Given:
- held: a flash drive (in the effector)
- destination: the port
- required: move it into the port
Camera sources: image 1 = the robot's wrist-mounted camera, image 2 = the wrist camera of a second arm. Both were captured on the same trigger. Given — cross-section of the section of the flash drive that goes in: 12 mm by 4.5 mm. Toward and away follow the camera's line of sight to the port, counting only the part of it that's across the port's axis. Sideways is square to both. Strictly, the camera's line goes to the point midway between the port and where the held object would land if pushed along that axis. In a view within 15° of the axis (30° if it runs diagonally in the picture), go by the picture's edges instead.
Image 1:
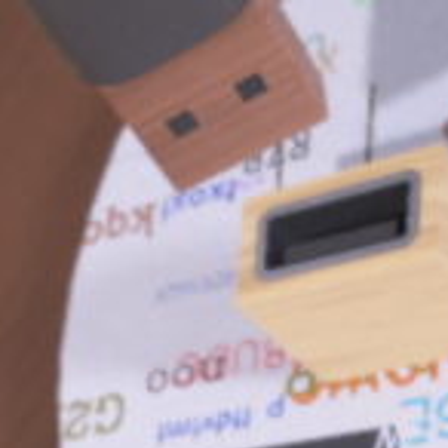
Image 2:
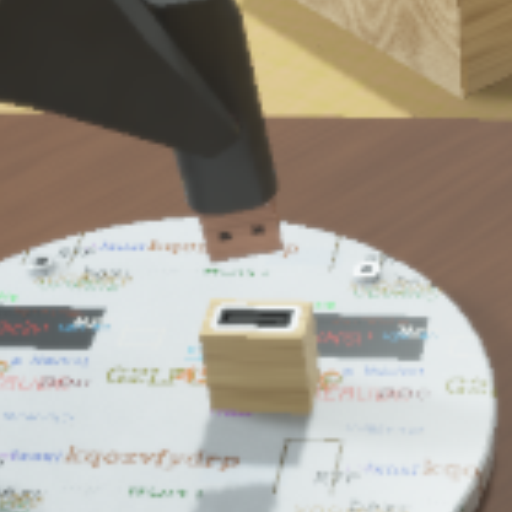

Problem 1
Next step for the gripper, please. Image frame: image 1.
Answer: Tilt the flash drive's back end 8° left and 8° to the near side, pivoting on its tip. Twist it 15° clockwise, as seen from its back end. Then guide it straight in.
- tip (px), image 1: x=250, y=138
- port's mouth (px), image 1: x=335, y=227
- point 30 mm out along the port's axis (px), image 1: x=129, y=13
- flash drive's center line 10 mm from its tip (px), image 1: x=184, y=39
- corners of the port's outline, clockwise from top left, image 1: x=267, y=218, x=411, y=178, x=408, y=236, x=263, y=273
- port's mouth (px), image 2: x=255, y=317
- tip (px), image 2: x=245, y=248
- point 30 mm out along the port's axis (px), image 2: x=234, y=164
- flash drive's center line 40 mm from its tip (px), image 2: x=199, y=56
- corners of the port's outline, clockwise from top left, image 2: x=221, y=307, x=295, y=309, x=290, y=328, x=215, y=325
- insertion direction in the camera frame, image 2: [0.05, 0.80, 0.60]
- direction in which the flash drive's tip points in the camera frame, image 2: [0.09, 0.67, 0.74]
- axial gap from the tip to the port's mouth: 14.0 mm
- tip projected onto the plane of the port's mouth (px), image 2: x=255, y=317
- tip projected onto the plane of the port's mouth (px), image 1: x=336, y=227
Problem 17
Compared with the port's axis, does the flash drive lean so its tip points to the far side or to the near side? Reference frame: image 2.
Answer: far side
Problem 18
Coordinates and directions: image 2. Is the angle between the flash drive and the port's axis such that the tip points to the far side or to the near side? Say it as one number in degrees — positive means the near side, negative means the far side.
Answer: -10
